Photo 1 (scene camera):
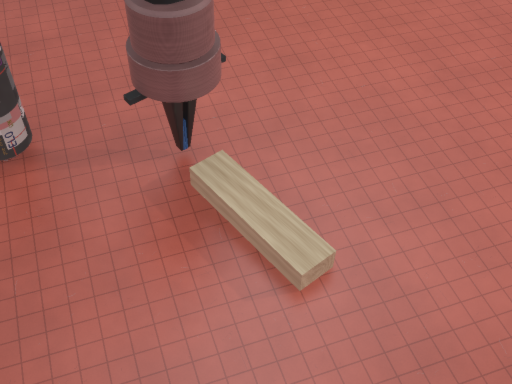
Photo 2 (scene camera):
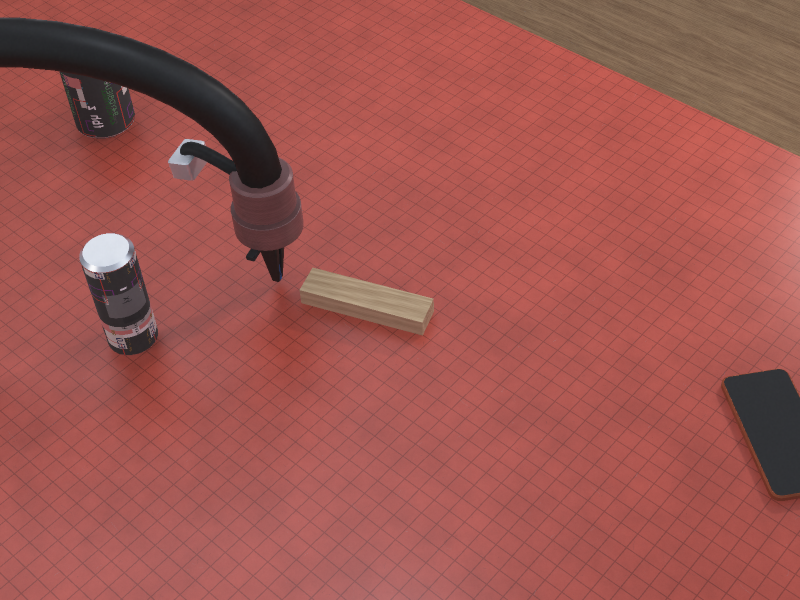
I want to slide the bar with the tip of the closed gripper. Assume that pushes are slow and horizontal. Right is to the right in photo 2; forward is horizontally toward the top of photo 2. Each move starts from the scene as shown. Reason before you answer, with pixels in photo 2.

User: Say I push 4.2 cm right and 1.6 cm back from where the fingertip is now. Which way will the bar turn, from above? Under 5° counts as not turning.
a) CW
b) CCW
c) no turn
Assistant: Center of mass: [366, 300]
Path: [277, 278] to [315, 288]
The line of the push goes through the center of mass.
That leaves almost no lever to turn it.
Answer: c

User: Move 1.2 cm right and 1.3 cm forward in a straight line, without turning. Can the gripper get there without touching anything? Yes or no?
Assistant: Path of the gripper's tip: [277, 278] to [289, 269]
Height above the table: 0.8 cm to 0.8 cm
Nothing is in the way.
Answer: Yes

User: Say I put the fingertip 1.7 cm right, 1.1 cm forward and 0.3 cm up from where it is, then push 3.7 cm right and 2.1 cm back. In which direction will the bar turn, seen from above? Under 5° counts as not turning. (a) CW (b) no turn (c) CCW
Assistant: Center of mass: [366, 300]
Path: [293, 269] to [326, 282]
Looking along the push, its line passes 0.3 cm left of the center of mass.
That leaves almost no lever to turn it.
Answer: b

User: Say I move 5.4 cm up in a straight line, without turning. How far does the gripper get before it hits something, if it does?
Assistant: Path of the gripper's tip: [277, 278] to [272, 243]
Height above the table: 0.8 cm to 6.2 cm
Nothing is in the way.
Answer: All the way
